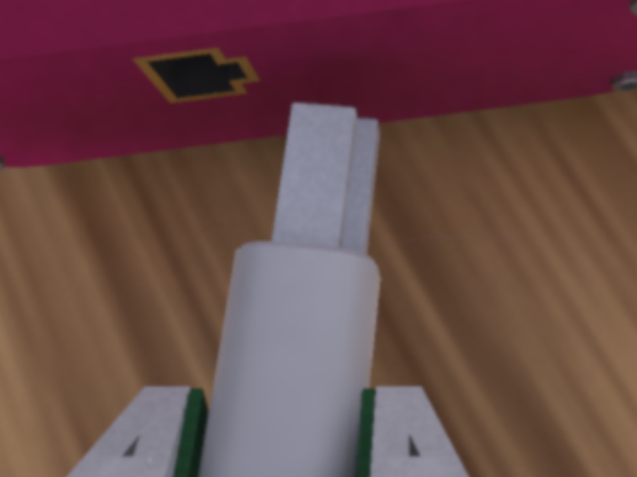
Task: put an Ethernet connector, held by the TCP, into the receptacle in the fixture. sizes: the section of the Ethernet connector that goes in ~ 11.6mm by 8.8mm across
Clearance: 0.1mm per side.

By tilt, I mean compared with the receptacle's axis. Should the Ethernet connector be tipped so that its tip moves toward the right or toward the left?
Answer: Its tip should move toward the left.

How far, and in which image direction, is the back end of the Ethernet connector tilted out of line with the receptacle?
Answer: 11° to the left

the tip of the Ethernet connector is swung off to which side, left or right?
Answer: right

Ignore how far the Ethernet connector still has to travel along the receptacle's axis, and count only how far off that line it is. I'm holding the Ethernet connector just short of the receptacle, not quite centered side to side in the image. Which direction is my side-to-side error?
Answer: Rightward.

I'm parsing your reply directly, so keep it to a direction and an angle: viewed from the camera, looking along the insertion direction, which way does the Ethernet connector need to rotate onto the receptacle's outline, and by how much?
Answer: counterclockwise 4°

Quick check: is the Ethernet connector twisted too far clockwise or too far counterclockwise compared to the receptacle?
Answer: clockwise
